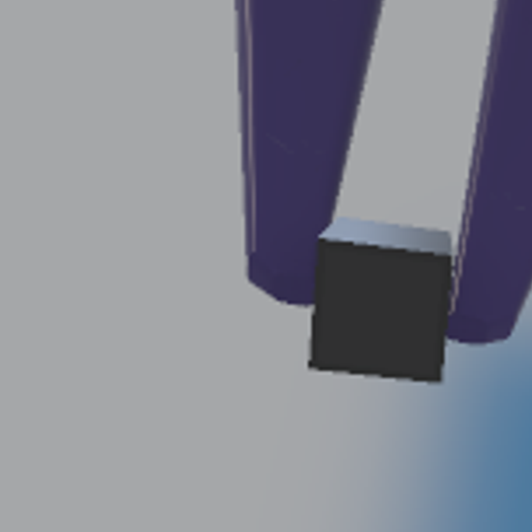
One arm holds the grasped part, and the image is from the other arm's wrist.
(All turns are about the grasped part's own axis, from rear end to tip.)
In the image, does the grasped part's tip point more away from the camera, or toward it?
Toward
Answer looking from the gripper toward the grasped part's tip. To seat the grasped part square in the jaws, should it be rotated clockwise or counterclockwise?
Counterclockwise
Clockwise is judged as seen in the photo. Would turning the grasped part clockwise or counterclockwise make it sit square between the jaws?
Clockwise
